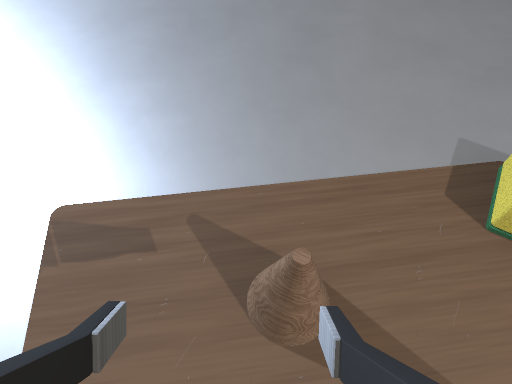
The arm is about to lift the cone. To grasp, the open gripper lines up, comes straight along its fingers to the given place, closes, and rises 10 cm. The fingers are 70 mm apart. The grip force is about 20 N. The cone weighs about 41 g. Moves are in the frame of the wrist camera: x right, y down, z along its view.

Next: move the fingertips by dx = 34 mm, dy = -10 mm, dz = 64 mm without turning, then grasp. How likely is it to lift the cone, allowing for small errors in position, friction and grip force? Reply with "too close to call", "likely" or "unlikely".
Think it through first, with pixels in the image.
Open fingertips: [232, 259] and [361, 262]
Their height above the table: 56 mm
Way in: clear.
The fingers overlap it by 18 mm from their tips.
Width at the pads: 20 mm
Once gripped, the pads press on it about 20° from head-on.
Weight: about 41 g
Center of mass: [291, 290]
The pads can hold that.
Answer: likely

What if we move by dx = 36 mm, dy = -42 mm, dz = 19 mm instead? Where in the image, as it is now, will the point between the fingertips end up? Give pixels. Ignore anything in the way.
[314, 204]

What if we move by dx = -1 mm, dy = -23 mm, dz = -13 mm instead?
[217, 265]

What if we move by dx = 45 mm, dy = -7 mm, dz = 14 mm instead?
[338, 290]

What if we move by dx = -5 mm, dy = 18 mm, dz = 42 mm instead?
[221, 327]
